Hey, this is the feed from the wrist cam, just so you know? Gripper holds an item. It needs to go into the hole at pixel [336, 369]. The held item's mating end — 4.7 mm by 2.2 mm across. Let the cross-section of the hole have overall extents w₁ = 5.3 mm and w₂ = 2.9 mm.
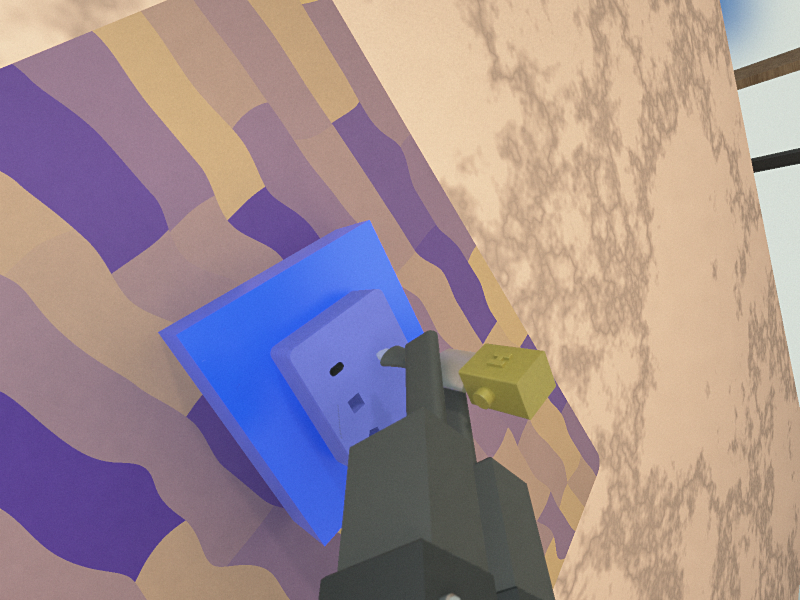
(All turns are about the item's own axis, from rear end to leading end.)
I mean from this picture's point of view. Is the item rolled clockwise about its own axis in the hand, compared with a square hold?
yes

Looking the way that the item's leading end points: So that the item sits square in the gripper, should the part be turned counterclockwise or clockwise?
counterclockwise

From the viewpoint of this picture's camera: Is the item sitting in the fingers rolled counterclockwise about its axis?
no
